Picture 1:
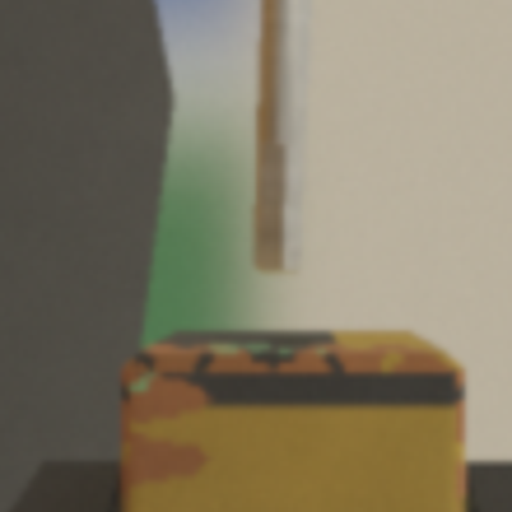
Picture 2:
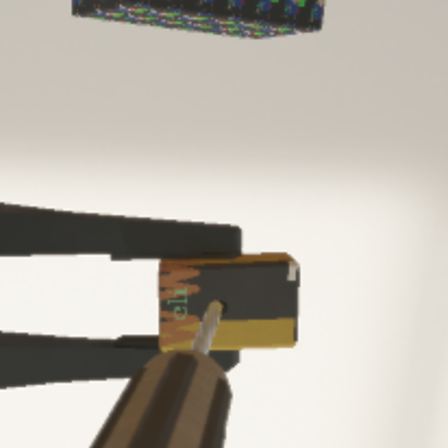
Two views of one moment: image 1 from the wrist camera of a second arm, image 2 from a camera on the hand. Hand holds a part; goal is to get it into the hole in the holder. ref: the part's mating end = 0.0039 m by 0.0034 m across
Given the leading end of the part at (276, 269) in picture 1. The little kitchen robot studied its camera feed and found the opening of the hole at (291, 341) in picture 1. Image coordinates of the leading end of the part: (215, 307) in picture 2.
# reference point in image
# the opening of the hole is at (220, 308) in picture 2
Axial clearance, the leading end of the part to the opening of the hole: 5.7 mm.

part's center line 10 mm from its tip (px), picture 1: (281, 142)
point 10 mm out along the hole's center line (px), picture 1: (291, 215)
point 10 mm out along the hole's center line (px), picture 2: (222, 314)
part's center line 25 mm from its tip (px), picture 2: (207, 328)
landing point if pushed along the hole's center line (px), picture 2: (214, 304)
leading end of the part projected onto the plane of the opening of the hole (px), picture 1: (276, 342)
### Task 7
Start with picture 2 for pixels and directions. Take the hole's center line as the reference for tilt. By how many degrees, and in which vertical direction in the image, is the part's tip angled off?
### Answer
2° up
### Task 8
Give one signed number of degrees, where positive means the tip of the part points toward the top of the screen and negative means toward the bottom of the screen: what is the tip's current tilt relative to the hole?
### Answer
2
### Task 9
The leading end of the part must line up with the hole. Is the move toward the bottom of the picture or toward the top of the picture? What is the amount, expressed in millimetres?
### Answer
down, 1.0 mm
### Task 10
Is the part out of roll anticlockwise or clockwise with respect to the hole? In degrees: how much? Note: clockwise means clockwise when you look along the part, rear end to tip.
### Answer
Unclear from this view: somewhere between 33° clockwise and 2° anticlockwise. I'd look again from closer, or from another side.
